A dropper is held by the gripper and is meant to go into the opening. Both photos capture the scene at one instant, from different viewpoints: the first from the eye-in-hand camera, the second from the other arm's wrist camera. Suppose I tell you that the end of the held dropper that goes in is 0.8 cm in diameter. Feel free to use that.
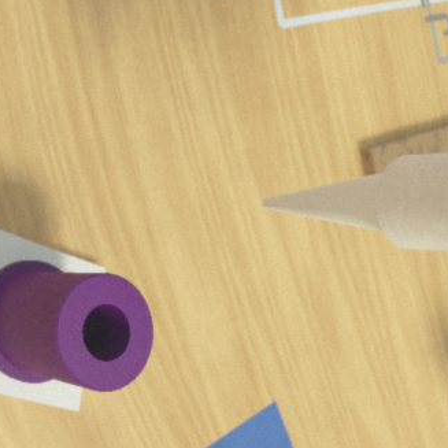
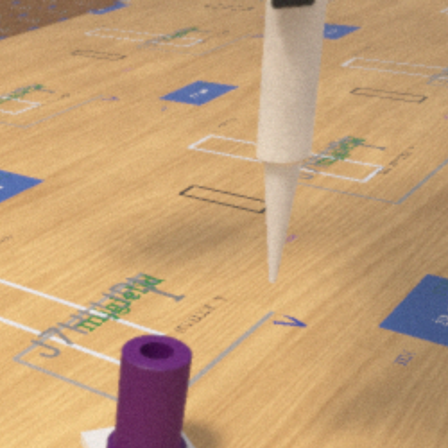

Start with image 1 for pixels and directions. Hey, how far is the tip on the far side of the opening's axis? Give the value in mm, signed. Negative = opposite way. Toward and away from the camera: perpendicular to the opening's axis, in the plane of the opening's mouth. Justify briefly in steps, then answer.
Image 1: tip at (266, 203), opening at (106, 332)
Image 2: tip at (272, 281), opening at (156, 350)
Let g be the gap along the axis, d the offset away from image 1's camera, and s the offset downward in image 1
s ≈ -19.1 mm
In image 1 it looks 21.2 mm out along the axis: 0.47 g + 0.87 d + 0.14 s = 21.2
In image 2 it looks 18.6 mm out along the axis: 0.87 g - 0.37 d - 0.34 s = 18.6
Solving: g = 20.8 mm, d = 16.2 mm
Answer: 16.2
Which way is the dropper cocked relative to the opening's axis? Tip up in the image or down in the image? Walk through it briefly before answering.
Tip at (266, 203)
30 mm back along its center line: (409, 201)
If it were straight, that would be at (421, 189)
The difference has a component of 13.8 px down in the image
At about 8.23 px/mm, that's 13.8 / 8.23 = 1.7 mm
Its rear end leans asin(1.7 / 30) = 3° that way, so its tip points up in the image
Answer: Up
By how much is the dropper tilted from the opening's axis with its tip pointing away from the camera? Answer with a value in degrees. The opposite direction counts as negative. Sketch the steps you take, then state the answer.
If it were straight, the dropper would be seen about 39° from end-on
It's seen about 35° from end-on
Its rear end leans 39 - 35 = 4° toward the camera, so its tip points away from the camera
Answer: 4
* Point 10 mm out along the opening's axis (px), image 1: (137, 337)
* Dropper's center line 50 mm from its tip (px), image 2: (291, 57)
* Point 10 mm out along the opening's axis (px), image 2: (160, 316)
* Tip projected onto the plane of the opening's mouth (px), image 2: (258, 357)
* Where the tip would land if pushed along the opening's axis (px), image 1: (189, 210)
